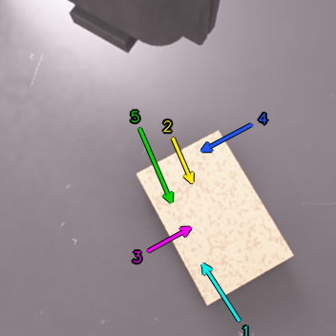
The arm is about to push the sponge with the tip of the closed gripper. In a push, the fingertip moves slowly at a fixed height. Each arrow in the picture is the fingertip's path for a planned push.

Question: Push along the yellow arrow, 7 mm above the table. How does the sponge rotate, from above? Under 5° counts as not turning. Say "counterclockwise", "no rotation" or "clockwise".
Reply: no rotation
